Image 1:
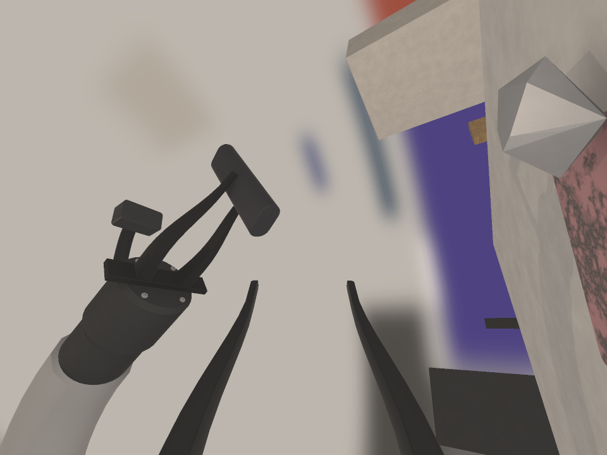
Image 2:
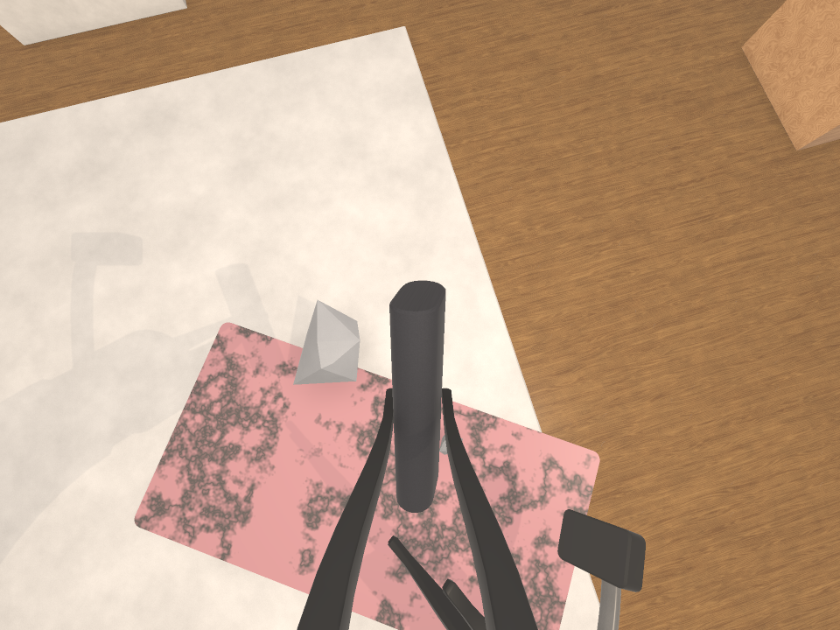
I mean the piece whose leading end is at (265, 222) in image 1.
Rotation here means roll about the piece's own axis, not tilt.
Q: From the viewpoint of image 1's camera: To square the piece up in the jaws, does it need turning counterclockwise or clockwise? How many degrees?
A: clockwise, 13 deg
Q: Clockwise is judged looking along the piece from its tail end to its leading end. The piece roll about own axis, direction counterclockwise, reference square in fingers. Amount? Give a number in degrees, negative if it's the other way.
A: -13
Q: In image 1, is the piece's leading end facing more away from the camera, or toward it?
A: toward
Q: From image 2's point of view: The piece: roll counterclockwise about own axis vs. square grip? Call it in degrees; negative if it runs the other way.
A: -13
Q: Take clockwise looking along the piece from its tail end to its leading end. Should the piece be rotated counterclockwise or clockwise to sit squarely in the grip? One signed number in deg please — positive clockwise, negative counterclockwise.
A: -13
